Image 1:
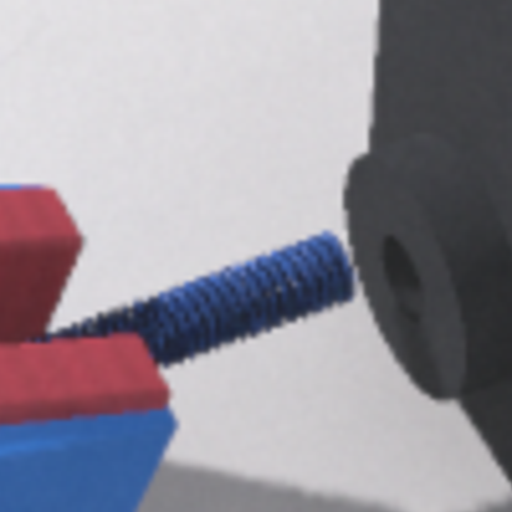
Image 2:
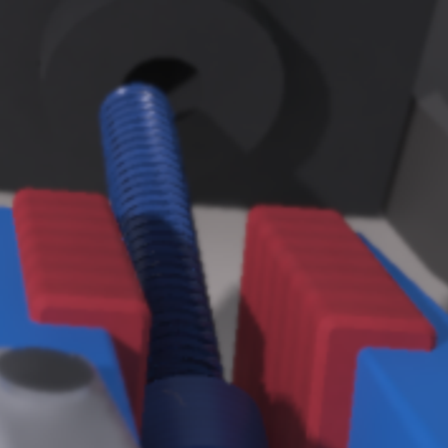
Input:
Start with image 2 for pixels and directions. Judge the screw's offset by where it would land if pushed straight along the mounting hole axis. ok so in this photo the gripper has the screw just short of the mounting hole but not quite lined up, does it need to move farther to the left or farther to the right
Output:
farther to the right
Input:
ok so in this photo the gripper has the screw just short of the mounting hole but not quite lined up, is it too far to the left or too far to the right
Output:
too far to the left
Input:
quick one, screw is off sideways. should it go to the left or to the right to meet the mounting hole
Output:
to the right
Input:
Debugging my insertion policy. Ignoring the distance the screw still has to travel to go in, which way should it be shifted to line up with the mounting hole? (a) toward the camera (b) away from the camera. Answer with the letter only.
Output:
b
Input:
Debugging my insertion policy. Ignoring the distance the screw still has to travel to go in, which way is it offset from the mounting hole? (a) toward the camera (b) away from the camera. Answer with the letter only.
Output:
a
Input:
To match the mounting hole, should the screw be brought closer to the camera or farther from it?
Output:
Farther
